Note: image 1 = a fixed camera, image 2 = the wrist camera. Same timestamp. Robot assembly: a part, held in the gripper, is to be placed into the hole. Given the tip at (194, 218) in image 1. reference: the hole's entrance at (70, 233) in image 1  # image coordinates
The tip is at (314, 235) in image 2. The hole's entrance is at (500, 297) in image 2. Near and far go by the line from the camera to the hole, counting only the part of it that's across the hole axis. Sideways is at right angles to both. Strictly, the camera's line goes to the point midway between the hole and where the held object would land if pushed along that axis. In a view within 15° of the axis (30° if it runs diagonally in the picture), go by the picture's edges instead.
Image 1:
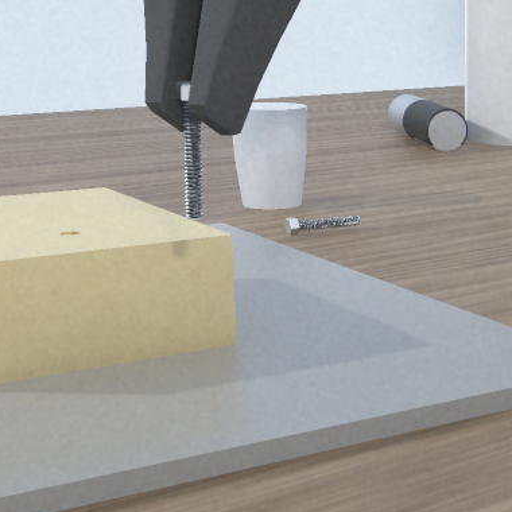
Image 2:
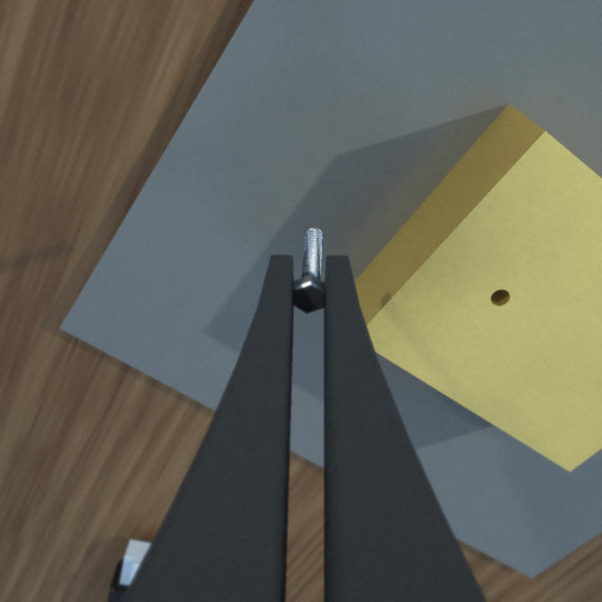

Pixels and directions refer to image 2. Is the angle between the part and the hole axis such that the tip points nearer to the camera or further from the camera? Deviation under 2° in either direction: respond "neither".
neither
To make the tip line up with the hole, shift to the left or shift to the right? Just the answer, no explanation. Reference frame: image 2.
right
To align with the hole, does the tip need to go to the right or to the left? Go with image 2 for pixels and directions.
right
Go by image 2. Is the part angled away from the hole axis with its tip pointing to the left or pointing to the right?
right
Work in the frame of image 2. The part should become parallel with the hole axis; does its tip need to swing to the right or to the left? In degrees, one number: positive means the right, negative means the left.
-2
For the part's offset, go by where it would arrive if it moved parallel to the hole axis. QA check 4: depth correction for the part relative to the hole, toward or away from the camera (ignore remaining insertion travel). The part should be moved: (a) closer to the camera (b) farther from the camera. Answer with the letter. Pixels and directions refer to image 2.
b
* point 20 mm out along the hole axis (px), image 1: (61, 127)
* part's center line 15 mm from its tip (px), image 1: (192, 129)
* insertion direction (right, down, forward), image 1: [-0.01, 0.96, 0.29]
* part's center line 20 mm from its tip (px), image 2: (309, 290)
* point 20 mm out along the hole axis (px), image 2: (532, 356)
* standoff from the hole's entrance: 8.4 mm
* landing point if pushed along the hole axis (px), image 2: (314, 216)
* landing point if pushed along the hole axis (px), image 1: (197, 267)
